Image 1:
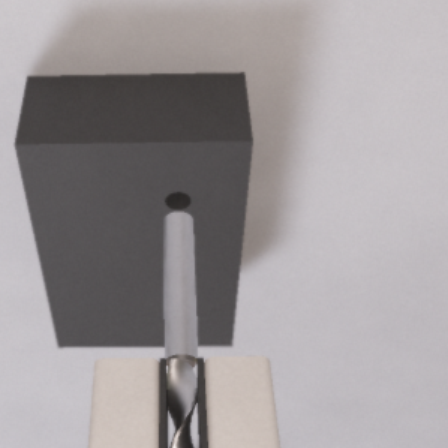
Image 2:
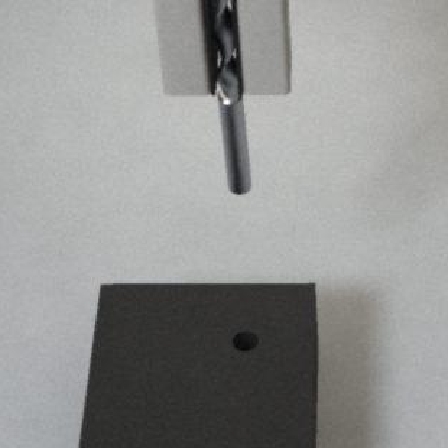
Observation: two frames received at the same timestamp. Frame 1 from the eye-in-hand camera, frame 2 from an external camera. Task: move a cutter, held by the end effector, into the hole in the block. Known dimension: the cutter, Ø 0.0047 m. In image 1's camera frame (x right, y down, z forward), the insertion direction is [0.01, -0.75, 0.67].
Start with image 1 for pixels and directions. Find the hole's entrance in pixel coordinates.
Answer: [178, 201]
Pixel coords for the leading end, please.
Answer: [178, 218]
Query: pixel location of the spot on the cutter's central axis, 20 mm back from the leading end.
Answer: [180, 328]
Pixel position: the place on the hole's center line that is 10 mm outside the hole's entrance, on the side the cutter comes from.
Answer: [179, 239]
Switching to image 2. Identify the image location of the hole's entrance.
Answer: [245, 341]
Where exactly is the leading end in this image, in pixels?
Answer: [240, 187]
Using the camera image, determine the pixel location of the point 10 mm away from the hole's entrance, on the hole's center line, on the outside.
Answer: [241, 307]
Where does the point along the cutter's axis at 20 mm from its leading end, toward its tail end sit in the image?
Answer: [232, 115]
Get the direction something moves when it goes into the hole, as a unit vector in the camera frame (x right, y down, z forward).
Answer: [-0.03, 0.62, 0.79]
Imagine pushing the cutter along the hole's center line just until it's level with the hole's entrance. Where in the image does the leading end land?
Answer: [247, 267]
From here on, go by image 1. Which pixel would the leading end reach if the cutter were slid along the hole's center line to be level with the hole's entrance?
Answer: [176, 123]
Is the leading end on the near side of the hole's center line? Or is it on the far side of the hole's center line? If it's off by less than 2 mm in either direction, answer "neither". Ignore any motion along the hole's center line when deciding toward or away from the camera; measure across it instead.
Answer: near side
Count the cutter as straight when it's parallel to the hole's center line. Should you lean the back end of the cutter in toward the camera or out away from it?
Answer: toward
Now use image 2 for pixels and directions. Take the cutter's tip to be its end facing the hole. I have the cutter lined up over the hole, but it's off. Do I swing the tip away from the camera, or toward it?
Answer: Toward the camera.
